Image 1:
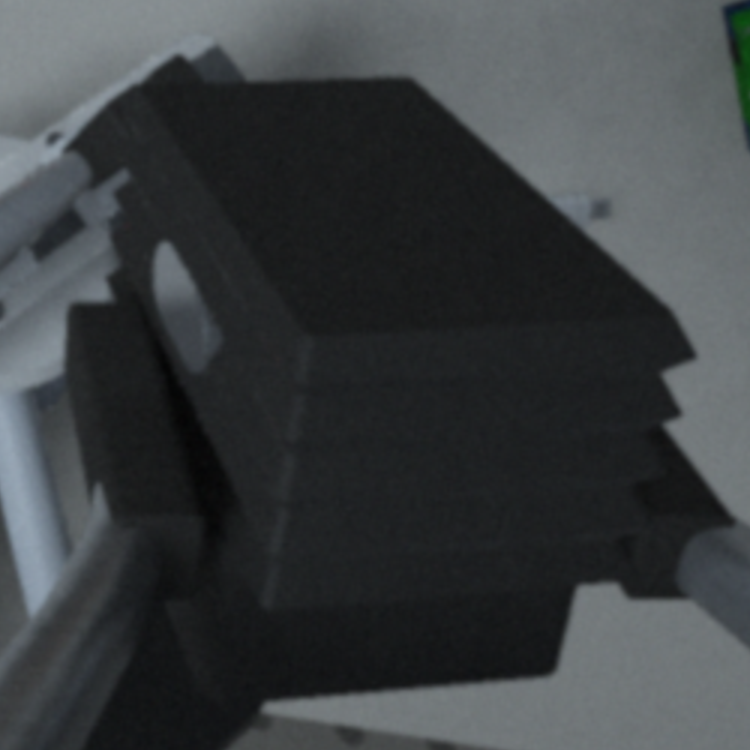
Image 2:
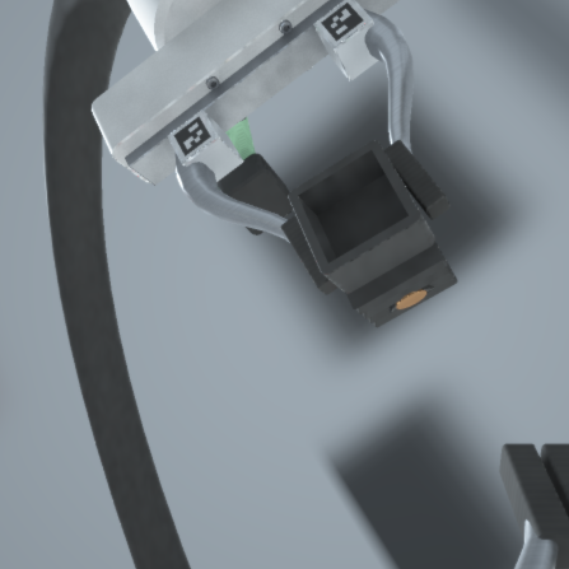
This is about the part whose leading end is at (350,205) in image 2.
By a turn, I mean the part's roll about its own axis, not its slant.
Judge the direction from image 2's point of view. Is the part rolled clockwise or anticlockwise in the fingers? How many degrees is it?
clockwise, 6.7°

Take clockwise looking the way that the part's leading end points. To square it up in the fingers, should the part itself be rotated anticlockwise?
no

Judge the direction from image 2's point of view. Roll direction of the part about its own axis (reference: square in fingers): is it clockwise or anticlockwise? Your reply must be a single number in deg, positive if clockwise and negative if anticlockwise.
6.7

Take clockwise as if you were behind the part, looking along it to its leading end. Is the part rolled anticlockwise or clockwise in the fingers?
anticlockwise
